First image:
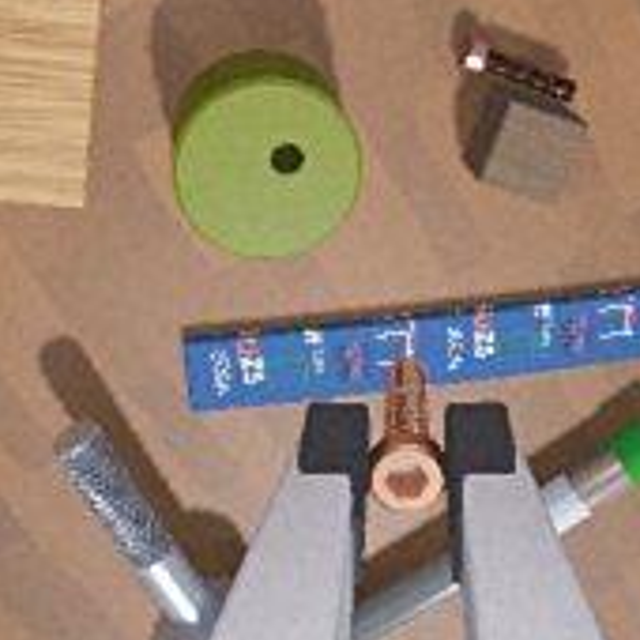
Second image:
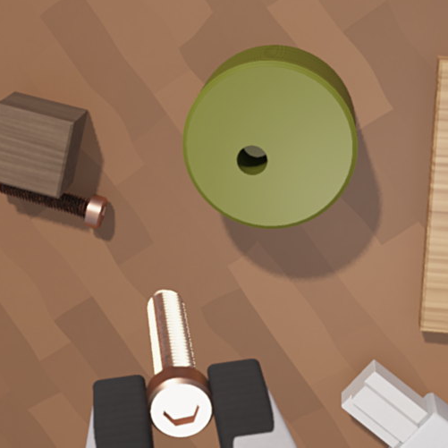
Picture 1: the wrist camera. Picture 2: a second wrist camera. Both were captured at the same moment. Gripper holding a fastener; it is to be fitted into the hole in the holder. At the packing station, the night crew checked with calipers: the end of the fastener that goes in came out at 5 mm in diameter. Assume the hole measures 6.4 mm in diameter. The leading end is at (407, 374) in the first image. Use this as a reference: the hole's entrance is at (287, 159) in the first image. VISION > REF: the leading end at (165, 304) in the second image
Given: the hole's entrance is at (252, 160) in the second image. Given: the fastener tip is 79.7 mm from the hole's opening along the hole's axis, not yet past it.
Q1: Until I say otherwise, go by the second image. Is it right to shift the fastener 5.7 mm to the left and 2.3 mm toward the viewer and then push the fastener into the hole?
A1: No. That move goes the wrong way. Swing the fastener's rear end 13° to the left, pivoting on its leading end. Shift the fastener 5.7 mm to the right and 2.3 mm toward the viewer. Then push it straight in.
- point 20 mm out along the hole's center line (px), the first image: (299, 197)
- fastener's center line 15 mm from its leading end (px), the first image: (407, 431)
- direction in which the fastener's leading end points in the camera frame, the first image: [0.00, -0.24, 0.97]
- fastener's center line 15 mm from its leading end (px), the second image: (173, 361)
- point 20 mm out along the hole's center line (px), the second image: (244, 186)
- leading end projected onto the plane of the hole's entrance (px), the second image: (222, 161)
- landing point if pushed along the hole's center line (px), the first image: (320, 159)

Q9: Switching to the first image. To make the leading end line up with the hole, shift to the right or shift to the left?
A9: left

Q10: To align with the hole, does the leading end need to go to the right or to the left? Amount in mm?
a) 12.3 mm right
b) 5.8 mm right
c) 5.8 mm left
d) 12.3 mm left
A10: c
